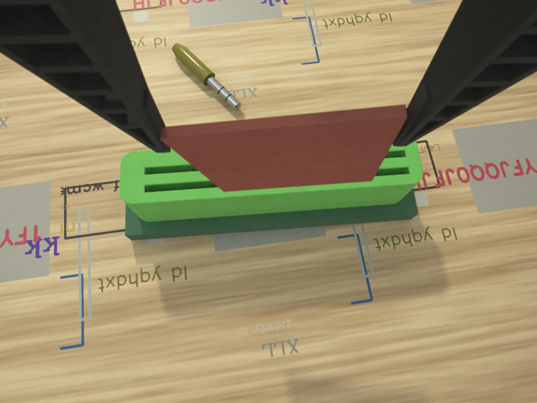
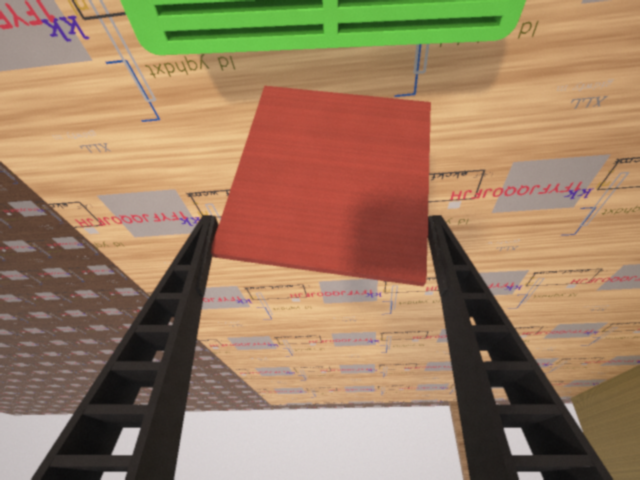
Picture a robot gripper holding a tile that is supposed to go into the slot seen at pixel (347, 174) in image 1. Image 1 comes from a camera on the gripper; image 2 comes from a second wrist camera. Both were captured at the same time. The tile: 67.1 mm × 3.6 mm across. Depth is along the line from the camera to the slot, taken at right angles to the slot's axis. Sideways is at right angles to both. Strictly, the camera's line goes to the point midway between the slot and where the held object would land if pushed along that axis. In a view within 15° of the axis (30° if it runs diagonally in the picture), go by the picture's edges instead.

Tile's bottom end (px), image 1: (296, 182)
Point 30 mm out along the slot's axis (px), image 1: (360, 150)
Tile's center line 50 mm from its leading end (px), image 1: (287, 150)
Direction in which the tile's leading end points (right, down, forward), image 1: [0.13, 0.17, 0.98]
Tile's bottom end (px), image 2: (346, 96)
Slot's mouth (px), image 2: (418, 25)
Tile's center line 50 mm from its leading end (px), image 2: (328, 198)
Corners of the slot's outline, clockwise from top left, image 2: (338, 23), (502, 16), (499, 26), (338, 33)
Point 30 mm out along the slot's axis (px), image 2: (431, 63)
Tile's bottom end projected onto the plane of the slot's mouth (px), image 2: (343, 59)
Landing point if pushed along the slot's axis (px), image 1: (291, 202)
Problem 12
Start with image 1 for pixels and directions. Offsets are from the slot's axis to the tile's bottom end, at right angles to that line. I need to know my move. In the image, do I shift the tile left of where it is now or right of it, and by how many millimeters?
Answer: Right of it, 21.6 mm
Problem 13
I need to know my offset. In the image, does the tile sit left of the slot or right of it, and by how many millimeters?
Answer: Left of it, 21.6 mm
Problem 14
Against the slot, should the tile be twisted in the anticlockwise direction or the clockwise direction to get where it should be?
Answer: anticlockwise
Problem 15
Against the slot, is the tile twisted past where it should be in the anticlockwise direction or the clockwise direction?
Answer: clockwise
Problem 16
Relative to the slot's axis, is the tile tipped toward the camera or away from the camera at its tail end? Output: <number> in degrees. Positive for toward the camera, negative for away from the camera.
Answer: 10.8
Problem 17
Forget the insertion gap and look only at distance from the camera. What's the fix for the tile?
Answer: Move it away from the camera.
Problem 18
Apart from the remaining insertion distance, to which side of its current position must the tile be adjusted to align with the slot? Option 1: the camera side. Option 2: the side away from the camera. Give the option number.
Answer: 2
